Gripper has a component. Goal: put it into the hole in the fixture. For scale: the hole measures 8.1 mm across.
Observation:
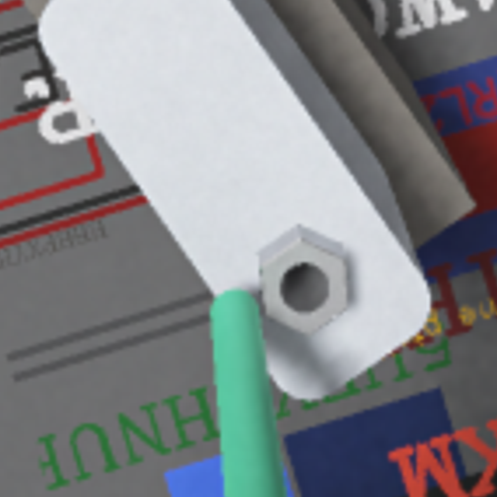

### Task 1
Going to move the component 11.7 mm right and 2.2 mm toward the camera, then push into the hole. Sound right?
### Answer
No. Swing the component's tail end 2.0° left, pivoting on its tip. Then make that move, and push it straight in.

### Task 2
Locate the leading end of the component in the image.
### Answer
[234, 312]

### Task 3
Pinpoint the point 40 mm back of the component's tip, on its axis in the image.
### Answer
[252, 463]

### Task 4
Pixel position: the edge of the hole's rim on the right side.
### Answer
[329, 285]

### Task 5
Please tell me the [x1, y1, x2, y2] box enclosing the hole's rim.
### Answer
[279, 263, 329, 313]

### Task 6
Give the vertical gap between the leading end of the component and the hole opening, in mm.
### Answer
1.3 mm

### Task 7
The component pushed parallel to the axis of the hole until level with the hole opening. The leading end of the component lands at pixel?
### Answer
[234, 309]
